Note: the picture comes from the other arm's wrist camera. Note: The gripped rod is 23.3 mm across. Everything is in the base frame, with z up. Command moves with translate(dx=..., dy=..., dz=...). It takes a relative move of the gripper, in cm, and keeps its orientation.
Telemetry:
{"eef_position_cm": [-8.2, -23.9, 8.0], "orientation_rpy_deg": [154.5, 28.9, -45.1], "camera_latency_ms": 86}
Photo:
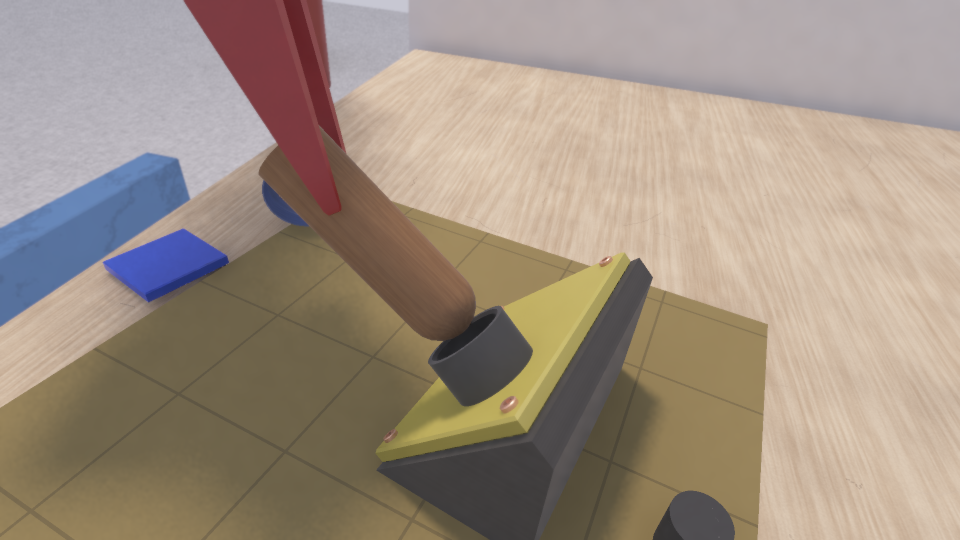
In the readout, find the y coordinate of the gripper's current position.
-23.9 cm
